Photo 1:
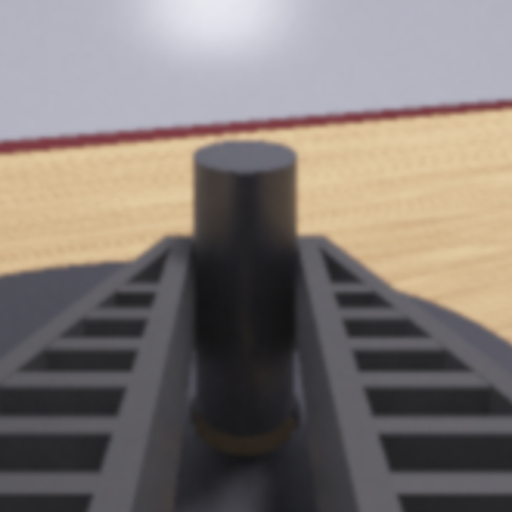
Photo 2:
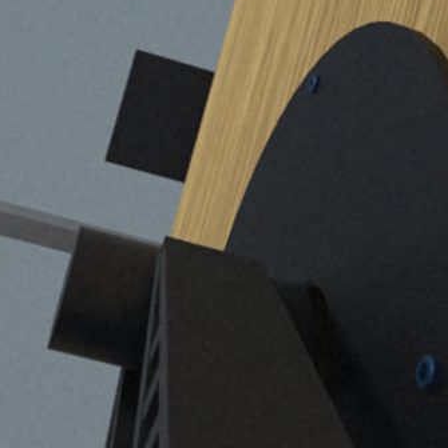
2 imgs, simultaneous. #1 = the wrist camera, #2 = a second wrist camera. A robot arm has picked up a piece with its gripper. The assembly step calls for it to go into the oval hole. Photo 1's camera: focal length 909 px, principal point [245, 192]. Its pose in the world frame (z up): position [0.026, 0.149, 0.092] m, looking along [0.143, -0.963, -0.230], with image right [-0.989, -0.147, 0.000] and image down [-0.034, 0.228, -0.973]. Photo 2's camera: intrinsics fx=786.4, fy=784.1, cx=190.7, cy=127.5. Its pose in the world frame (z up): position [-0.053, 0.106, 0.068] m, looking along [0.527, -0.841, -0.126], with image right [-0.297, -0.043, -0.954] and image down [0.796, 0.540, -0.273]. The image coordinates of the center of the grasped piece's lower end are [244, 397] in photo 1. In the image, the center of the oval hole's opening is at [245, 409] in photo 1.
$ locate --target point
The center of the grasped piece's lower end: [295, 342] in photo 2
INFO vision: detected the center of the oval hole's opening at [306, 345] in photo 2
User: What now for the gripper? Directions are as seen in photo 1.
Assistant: It's lined up and straight, so slide it straight in.
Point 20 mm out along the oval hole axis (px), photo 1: [245, 299]
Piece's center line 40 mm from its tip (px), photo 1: [245, 169]
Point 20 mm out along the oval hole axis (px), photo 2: [201, 318]
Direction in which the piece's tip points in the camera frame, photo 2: [0.95, 0.27, 0.13]
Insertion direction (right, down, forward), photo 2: [0.95, 0.27, 0.13]
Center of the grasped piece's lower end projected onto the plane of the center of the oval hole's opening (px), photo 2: [306, 345]
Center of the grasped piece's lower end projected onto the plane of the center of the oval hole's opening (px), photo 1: [244, 409]
